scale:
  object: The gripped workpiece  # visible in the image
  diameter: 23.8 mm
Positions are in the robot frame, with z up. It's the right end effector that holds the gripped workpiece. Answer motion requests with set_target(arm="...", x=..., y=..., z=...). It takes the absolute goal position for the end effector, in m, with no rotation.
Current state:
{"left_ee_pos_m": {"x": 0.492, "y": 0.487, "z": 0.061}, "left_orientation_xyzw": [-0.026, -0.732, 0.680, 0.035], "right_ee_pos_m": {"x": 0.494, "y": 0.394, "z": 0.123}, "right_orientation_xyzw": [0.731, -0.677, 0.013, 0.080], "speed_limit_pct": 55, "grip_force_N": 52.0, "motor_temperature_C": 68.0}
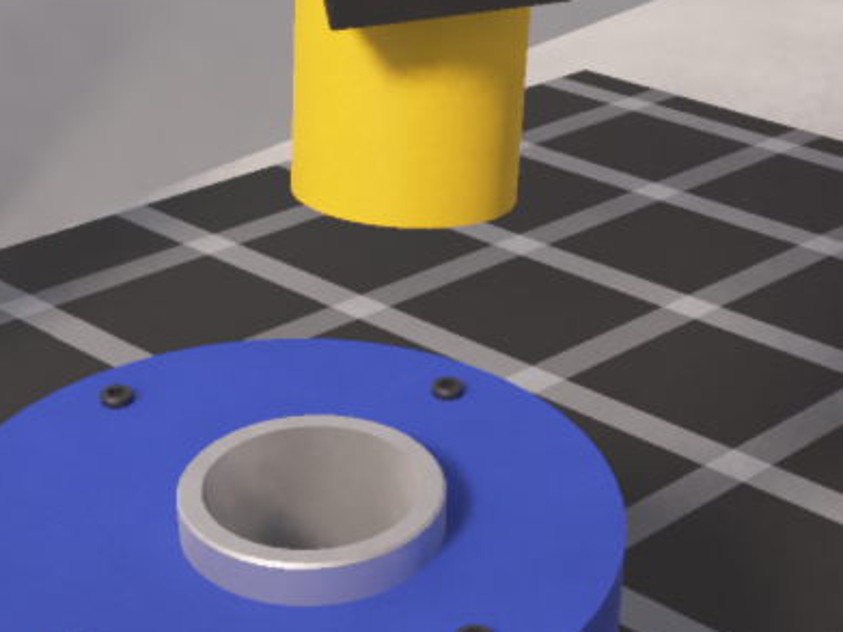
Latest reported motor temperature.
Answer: 68.0 C

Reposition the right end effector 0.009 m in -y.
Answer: set_target(arm="right", x=0.494, y=0.385, z=0.123)
